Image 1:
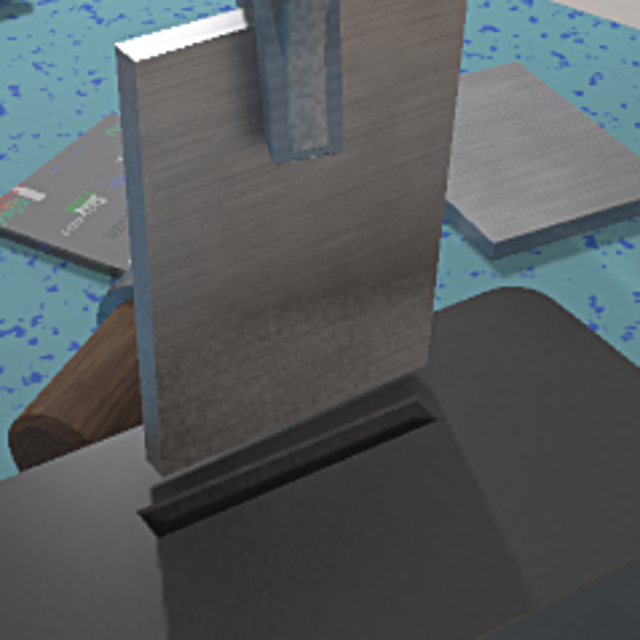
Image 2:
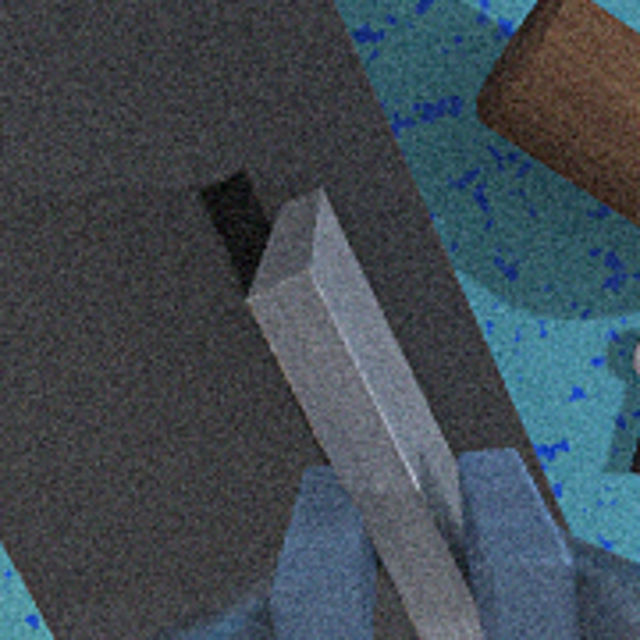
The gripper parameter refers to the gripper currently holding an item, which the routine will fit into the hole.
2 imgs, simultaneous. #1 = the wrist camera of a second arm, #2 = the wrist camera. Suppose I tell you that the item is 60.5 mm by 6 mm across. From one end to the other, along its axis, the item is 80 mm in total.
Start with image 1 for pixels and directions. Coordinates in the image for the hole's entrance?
(294, 463)
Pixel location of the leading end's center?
(291, 411)
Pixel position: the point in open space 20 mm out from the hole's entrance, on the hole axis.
(296, 379)
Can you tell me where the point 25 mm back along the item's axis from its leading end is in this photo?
(294, 303)
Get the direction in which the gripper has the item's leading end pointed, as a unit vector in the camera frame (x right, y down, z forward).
[0.00, 0.68, 0.73]
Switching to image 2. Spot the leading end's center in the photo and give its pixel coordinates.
(396, 387)
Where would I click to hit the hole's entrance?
(314, 377)
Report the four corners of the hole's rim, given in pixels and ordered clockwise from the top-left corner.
(198, 192), (243, 171), (423, 550), (380, 569)
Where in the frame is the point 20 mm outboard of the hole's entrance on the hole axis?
(311, 410)
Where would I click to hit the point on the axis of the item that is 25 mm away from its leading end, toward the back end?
(404, 432)
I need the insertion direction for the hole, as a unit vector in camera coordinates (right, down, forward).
[-0.04, -0.23, 0.97]
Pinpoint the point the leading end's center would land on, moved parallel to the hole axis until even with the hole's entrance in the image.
(395, 383)
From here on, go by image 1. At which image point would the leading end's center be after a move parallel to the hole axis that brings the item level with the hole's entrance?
(291, 421)
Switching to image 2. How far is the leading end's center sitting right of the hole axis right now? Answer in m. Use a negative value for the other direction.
0.0117
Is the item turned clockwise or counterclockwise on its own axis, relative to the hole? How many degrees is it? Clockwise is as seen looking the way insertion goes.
1 degree counterclockwise
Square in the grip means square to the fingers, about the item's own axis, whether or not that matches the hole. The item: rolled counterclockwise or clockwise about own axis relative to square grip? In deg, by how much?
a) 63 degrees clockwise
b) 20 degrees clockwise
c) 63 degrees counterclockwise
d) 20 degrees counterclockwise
d
